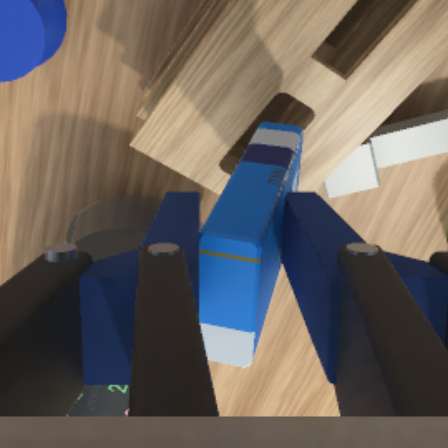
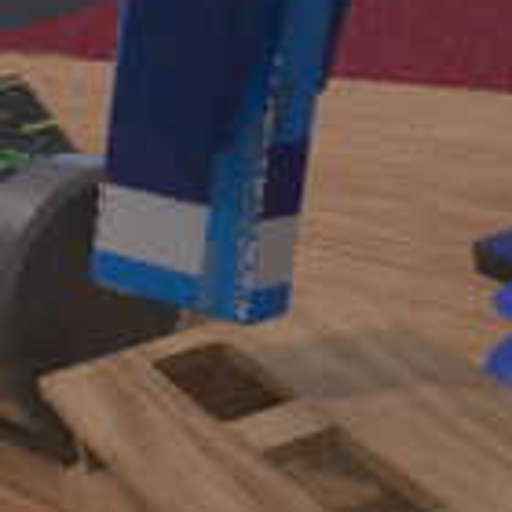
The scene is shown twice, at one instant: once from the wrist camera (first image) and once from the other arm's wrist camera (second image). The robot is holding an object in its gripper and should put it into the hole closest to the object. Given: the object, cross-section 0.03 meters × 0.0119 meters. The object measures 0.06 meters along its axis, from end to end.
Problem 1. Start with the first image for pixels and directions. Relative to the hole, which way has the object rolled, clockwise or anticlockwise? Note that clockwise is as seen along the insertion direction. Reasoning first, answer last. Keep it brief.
Across its tip, its midline runs from [257, 172] to [296, 177]
Matched to the hole, that would run from [261, 162] to [292, 186]
So it's rolled about 34° anticlockwise
So: anticlockwise

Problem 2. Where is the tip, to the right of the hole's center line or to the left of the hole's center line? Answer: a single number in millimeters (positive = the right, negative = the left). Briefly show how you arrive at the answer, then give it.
Tip at [277, 174], hole at [265, 140]
Gap along the axis ≈ 14.5 mm
Pushed straight in, it lands at [273, 145]
Its miss has a component of 7.8 px to the right
Scale that way ≈ 3.49 px/mm
Offset = 7.8 / 3.49 = 2.2 mm
So: 2.2

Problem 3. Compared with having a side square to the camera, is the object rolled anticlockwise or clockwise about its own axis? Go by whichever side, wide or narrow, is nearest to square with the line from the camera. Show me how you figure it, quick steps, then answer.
Across its tip, its midline runs from [257, 172] to [296, 177]
Square to the camera, that would run from [258, 167] to [295, 182]
So it's rolled about 15° anticlockwise
So: anticlockwise

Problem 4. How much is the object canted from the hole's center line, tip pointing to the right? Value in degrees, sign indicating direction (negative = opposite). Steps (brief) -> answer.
Tip at [277, 174]
50 mm back along its center line: [236, 275]
If it were straight, that would be at [292, 315]
The difference has a component of 51.4 px to the left
At about 4.89 px/mm, that's 51.4 / 4.89 = 10.5 mm
Its back end leans asin(10.5 / 50) = 12° that way, so its tip points to the right
So: 12

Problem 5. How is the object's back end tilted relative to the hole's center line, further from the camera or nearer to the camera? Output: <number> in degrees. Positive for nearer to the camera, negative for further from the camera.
12

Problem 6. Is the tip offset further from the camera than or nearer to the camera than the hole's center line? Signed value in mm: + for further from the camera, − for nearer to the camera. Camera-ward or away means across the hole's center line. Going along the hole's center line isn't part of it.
1.9

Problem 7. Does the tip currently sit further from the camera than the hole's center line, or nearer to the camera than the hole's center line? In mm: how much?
1.9 mm further

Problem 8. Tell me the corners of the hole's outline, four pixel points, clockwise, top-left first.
[280, 88], [319, 113], [252, 187], [215, 166]

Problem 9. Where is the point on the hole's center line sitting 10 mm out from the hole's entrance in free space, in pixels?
[267, 160]

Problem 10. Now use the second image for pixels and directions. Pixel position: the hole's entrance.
[221, 379]

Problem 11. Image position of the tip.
[187, 298]

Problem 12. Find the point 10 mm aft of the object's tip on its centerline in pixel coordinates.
[195, 234]

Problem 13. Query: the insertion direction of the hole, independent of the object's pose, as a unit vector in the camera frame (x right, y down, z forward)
[0.13, 0.88, 0.45]

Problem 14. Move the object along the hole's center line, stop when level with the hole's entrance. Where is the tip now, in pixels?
[204, 385]

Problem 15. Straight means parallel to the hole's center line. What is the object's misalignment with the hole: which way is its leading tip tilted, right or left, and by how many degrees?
Left, 17 degrees

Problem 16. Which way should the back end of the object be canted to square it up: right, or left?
It should be canted left.

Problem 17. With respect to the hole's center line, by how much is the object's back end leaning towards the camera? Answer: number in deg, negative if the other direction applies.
-5
